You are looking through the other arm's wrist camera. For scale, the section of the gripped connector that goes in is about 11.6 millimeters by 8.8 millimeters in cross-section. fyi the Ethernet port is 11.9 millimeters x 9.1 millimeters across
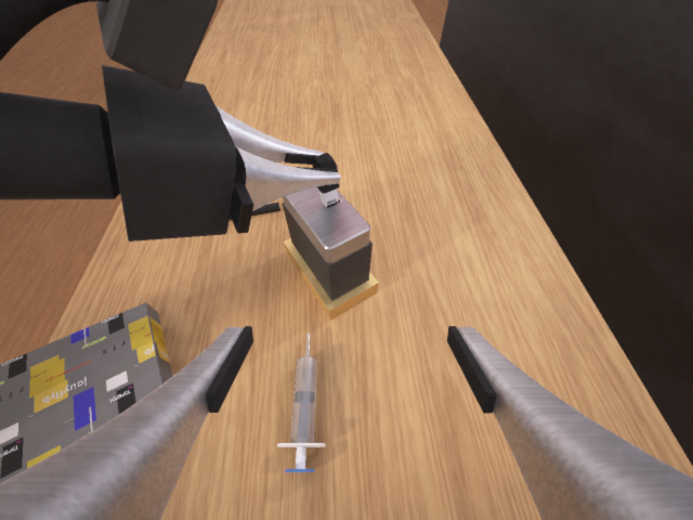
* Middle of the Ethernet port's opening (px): [332, 202]
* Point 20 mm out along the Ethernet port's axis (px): [331, 182]
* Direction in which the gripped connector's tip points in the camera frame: [0.07, 0.61, 0.79]
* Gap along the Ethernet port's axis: 2 mm
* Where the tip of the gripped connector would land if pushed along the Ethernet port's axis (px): [330, 203]
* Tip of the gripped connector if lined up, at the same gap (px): [332, 200]
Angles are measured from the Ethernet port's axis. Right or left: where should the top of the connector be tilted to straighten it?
right
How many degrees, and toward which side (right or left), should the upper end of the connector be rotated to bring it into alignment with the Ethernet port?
3° to the right
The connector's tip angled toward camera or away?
toward
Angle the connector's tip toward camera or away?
away
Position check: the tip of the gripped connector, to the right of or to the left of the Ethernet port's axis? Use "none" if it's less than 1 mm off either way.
Left
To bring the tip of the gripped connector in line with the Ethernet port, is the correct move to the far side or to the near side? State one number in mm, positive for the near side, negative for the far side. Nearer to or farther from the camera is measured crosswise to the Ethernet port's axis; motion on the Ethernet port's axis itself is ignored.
-1
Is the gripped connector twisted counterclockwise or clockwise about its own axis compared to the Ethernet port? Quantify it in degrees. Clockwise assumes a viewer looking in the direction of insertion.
Clockwise, 5°
